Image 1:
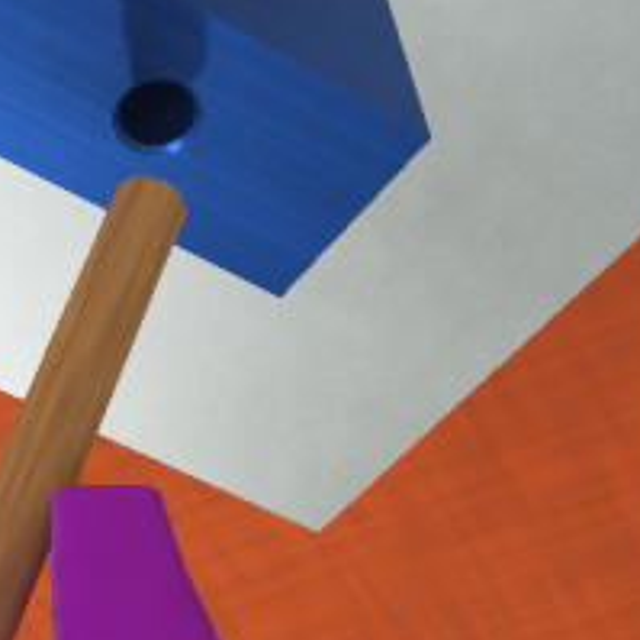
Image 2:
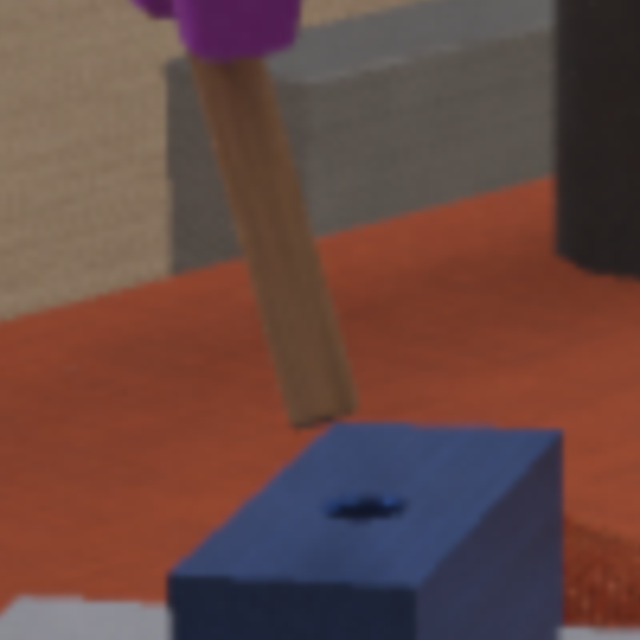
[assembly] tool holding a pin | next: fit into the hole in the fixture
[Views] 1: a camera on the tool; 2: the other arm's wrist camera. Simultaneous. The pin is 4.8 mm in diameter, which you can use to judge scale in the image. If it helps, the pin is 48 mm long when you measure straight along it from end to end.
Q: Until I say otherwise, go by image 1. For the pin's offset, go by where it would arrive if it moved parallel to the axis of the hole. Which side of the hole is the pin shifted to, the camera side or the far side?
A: The far side, 2.2 mm.

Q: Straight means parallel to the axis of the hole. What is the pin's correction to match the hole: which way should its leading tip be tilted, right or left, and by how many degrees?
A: Left, 21.7 degrees

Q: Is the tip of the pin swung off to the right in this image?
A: Yes.

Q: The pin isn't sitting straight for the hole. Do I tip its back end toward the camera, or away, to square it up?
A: Toward

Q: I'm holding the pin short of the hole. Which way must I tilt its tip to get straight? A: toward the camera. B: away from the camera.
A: B

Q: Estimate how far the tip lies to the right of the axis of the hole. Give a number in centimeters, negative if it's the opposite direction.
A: -0.10

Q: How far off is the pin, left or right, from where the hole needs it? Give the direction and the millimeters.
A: 1.0 mm left
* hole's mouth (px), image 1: (157, 118)
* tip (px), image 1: (152, 199)
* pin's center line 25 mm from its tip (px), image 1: (24, 500)
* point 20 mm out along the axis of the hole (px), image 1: (181, 312)
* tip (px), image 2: (326, 421)
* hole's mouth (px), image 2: (364, 507)
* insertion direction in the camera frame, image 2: [0.07, 0.90, 0.42]
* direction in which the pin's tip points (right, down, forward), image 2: [0.28, 0.96, 0.09]
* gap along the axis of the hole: 0.60 cm
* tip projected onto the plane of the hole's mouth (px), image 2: (328, 508)
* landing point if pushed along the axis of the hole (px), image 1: (146, 146)
